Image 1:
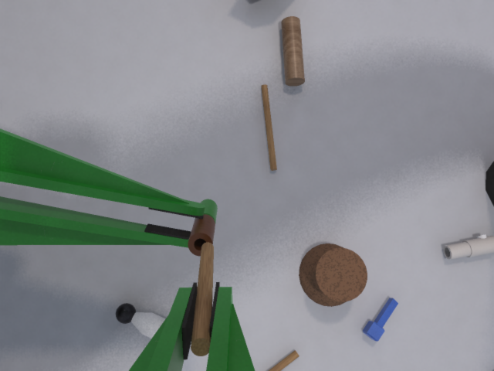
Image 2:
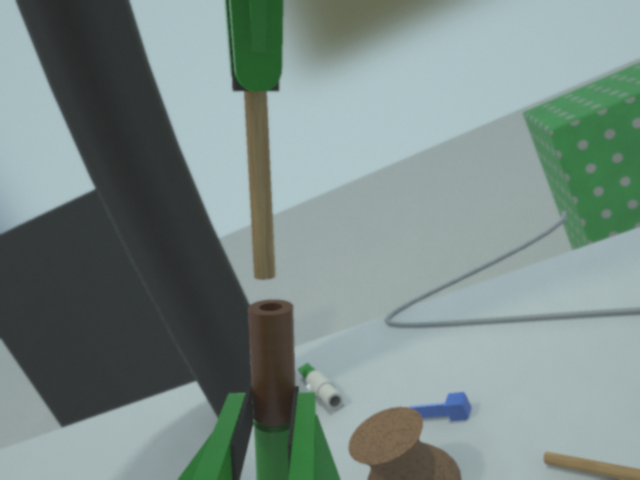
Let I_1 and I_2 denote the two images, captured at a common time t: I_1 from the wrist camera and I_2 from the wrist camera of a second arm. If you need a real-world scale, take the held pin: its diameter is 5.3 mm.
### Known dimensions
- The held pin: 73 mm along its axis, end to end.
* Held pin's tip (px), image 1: [207, 248]
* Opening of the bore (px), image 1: [200, 244]
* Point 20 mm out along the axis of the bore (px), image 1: [196, 262]
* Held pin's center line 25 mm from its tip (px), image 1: [206, 272]
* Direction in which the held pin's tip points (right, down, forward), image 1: [-0.07, -0.21, 0.98]
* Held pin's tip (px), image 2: [264, 276]
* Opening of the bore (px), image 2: [270, 306]
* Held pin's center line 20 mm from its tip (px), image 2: [260, 195]
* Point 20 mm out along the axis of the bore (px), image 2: [267, 225]
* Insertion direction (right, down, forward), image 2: [0.02, 0.97, 0.23]
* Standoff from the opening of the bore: 6.6 mm
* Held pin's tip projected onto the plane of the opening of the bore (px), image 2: [265, 302]
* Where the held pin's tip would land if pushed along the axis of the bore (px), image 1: [208, 242]
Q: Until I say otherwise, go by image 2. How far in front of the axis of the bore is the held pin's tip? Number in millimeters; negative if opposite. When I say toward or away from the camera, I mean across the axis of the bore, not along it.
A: -3.5
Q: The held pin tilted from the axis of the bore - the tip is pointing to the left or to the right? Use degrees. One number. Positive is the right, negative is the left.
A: +0.6
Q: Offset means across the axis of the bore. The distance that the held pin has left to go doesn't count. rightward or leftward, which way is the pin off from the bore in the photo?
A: leftward
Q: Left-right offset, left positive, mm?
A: 1.1 mm
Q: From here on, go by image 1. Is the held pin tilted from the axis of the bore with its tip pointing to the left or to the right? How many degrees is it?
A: 1.8 degrees left
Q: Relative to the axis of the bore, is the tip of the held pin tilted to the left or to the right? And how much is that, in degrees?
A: 1.8 degrees left
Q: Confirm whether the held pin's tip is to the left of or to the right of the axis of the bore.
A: Right
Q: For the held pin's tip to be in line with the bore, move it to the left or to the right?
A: Left
